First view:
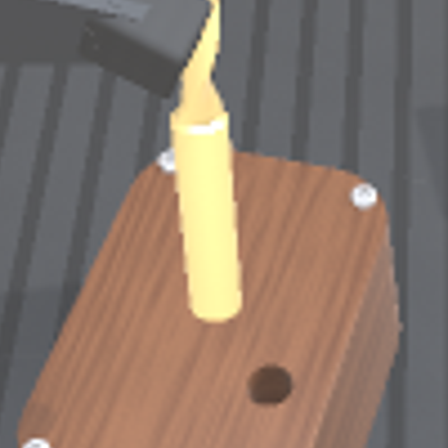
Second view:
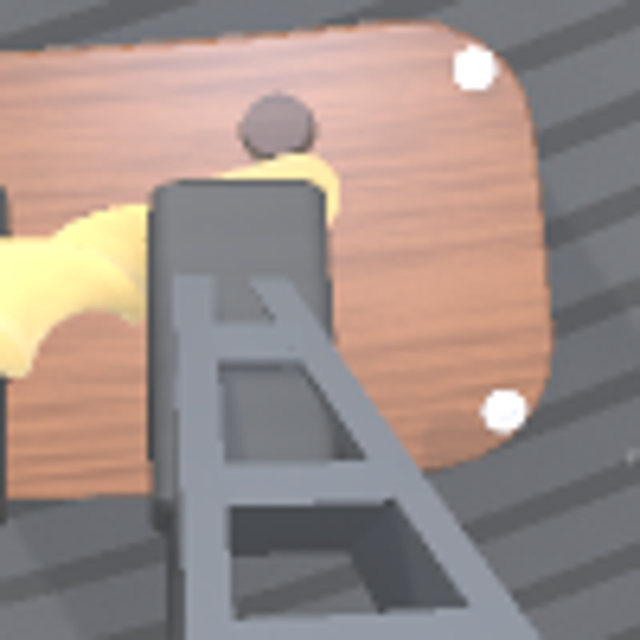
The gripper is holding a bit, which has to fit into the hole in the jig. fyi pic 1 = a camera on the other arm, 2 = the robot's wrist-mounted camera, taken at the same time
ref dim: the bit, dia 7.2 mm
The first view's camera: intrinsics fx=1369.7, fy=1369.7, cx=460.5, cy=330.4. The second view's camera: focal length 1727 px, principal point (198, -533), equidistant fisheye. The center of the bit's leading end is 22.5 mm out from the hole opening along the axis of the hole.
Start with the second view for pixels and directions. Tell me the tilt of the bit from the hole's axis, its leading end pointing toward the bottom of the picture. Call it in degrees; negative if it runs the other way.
0
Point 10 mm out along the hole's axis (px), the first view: (260, 351)
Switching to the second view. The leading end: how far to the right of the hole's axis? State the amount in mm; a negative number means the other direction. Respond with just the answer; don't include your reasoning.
1.6
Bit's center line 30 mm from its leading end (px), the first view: (200, 133)
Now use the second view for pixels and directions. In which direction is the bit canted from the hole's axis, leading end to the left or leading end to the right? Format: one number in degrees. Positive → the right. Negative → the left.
15
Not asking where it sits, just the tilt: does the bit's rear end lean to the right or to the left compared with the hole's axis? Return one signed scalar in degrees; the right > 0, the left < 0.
-15
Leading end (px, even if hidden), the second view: (300, 193)
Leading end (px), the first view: (216, 307)
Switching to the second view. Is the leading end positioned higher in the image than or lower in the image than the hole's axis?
Lower
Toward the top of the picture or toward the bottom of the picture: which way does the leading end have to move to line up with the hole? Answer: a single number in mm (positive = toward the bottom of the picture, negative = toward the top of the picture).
-4.1
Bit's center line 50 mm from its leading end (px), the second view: (96, 275)
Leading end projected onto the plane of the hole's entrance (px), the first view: (241, 387)
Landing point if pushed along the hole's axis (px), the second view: (295, 171)
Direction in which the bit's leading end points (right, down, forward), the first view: [-0.05, 0.73, 0.68]
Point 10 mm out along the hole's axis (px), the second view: (279, 137)
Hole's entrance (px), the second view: (278, 131)
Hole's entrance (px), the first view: (269, 385)
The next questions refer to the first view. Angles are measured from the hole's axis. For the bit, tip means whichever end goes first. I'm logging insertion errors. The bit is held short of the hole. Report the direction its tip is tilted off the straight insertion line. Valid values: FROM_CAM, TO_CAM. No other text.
TO_CAM
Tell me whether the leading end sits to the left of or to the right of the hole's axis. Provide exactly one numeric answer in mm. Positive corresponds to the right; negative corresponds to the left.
-4.2
